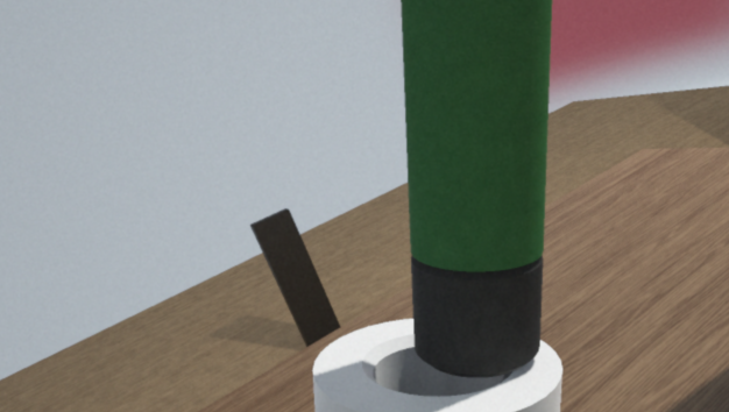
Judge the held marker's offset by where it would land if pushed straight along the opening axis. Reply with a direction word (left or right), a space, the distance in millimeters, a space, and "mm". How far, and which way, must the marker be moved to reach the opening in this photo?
left 4.6 mm
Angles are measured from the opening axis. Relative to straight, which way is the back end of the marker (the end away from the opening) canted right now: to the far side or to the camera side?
Camera side
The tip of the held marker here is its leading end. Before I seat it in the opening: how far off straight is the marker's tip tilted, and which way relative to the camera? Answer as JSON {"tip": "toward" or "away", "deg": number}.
{"tip": "away", "deg": 4}
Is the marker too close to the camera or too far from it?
Too far
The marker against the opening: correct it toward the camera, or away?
toward the camera
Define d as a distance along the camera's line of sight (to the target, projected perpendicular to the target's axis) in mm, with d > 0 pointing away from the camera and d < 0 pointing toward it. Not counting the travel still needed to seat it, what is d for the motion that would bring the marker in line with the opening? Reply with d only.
-1.7
